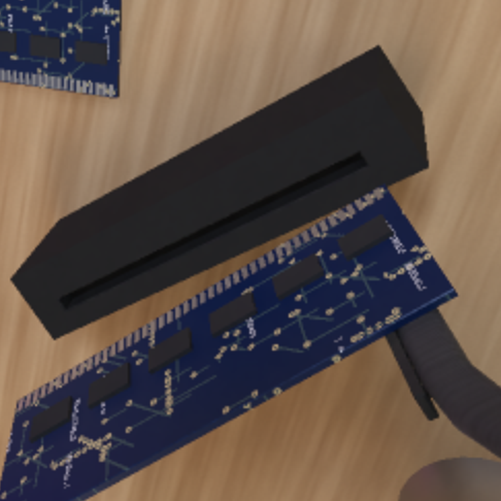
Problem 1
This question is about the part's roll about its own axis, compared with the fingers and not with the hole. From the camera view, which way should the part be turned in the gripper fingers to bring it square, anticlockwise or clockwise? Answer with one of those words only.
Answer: clockwise

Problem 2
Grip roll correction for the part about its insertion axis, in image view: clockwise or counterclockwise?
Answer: clockwise

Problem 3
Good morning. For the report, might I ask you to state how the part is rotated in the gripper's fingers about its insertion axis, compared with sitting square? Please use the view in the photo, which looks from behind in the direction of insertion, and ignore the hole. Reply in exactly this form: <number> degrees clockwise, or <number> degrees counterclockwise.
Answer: 2.6 degrees counterclockwise

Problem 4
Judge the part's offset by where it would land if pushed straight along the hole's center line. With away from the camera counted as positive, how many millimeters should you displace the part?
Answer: 7.2 mm

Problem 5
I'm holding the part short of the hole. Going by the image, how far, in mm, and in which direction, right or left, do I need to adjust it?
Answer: 4.4 mm, left

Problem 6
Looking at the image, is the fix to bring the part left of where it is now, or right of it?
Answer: The fix is to bring it left.

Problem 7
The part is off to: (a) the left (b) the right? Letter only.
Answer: b

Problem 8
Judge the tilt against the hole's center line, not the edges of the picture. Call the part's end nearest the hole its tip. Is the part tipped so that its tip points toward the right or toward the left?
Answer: Its tip points toward the left.

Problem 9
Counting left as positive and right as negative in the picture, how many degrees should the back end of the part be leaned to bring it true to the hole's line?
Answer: 16.0°

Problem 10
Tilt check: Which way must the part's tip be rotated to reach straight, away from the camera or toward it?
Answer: The tip must be rotated 5.6° toward the camera.
